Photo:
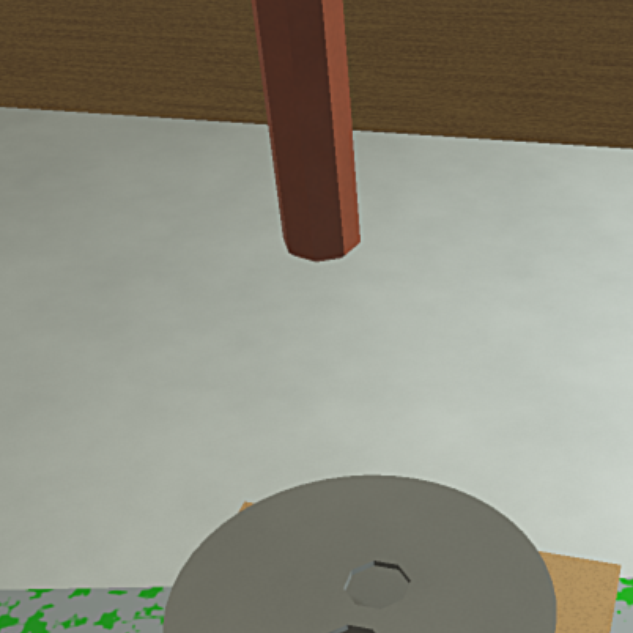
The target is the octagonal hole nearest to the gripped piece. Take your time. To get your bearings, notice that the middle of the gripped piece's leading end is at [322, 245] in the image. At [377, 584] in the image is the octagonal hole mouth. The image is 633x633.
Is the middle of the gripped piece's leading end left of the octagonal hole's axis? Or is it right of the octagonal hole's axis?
Left
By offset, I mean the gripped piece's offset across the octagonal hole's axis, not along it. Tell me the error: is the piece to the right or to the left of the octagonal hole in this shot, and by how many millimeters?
To the left, 5 millimeters
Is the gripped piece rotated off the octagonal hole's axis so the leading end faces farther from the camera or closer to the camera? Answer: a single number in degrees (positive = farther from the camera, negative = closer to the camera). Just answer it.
0
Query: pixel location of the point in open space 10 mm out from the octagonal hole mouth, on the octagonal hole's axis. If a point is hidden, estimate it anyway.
[374, 554]
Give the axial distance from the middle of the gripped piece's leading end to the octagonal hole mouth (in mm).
87
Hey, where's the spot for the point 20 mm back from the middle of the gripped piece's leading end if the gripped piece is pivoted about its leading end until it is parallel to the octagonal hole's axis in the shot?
[310, 131]
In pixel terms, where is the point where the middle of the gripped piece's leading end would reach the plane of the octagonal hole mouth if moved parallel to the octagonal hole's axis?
[357, 581]
